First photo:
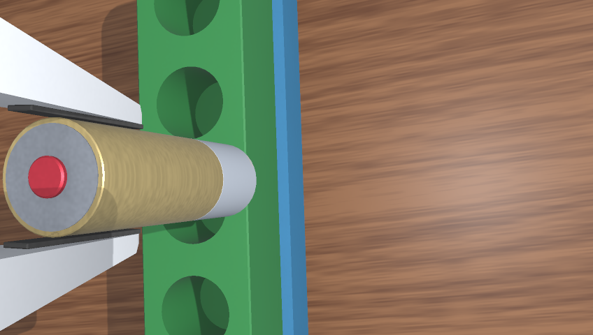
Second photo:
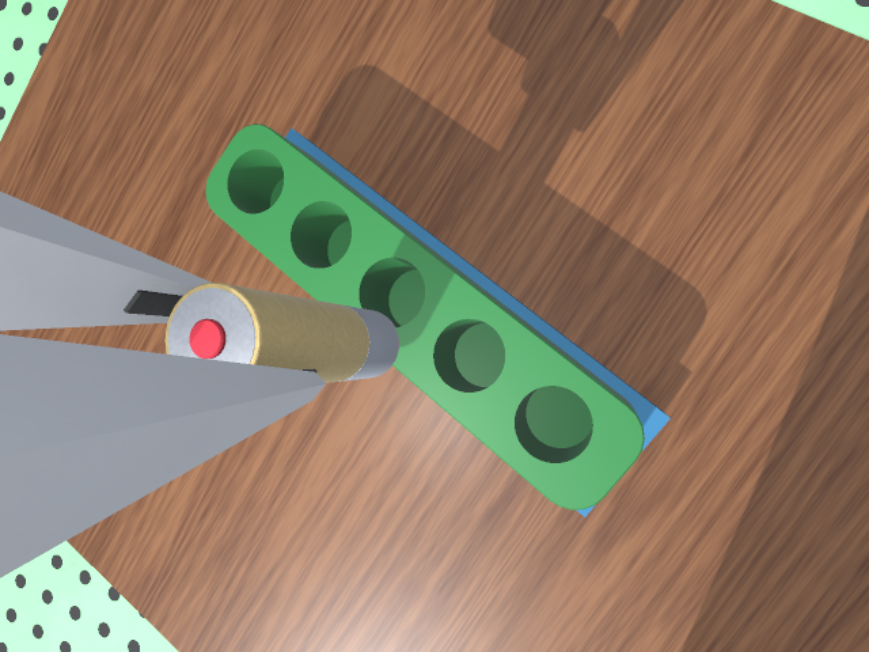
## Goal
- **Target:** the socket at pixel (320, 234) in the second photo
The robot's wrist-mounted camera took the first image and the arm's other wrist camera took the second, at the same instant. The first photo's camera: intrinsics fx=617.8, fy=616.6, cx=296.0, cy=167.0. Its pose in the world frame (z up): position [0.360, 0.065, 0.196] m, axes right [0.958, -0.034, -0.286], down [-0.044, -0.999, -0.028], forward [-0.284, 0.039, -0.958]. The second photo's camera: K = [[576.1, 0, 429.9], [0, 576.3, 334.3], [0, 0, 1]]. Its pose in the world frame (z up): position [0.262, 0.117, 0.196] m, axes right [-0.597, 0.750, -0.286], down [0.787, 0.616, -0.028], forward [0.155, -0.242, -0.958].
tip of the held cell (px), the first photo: [222, 180]
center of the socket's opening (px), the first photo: [194, 312]
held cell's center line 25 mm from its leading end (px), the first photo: [175, 179]
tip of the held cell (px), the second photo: [367, 344]
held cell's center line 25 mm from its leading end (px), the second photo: [324, 342]
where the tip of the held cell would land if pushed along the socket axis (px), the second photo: [381, 344]
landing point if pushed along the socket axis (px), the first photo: [237, 180]
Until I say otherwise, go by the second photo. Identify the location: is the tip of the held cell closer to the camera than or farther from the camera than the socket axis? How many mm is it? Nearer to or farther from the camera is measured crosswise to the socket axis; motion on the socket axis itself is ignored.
26.9 mm closer
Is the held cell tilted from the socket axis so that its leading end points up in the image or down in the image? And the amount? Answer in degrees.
0°
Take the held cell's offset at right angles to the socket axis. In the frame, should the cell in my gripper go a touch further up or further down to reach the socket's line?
up
